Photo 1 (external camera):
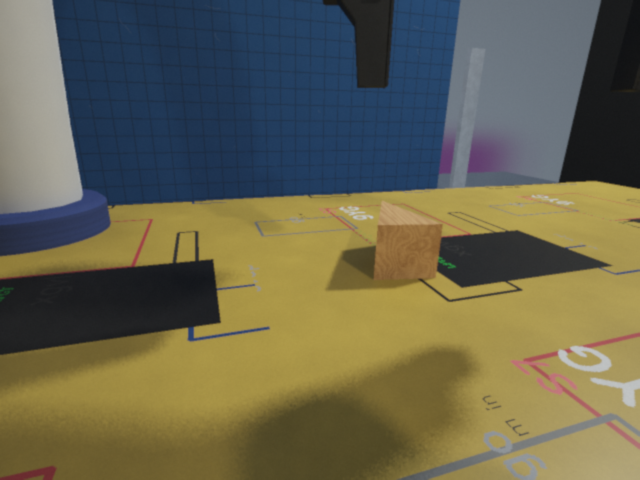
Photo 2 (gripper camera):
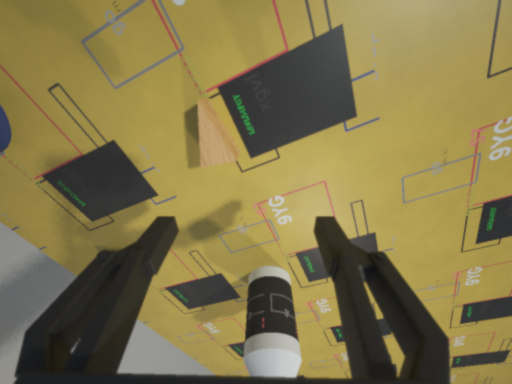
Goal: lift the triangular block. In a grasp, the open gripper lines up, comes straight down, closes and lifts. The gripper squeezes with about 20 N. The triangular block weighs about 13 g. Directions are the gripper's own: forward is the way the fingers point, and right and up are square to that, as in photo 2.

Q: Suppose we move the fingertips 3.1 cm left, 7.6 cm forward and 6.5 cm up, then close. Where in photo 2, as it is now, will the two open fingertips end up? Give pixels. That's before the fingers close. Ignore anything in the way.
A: (154, 94) and (262, 92)

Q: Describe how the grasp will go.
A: It's held firmly, and lifts cleanly.

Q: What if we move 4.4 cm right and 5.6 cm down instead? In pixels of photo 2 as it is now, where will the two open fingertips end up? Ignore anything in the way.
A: (251, 280) and (363, 281)

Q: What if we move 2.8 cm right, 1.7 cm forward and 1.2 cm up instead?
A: (224, 192) and (354, 192)

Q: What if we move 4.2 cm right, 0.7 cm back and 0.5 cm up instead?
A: (244, 224) and (394, 224)

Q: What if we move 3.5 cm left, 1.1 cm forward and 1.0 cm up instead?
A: (126, 200) and (257, 200)

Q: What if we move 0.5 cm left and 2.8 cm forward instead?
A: (184, 198) and (298, 198)

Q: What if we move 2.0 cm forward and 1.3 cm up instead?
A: (182, 189) and (309, 188)

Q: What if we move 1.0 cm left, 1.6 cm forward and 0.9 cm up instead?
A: (168, 196) and (295, 196)
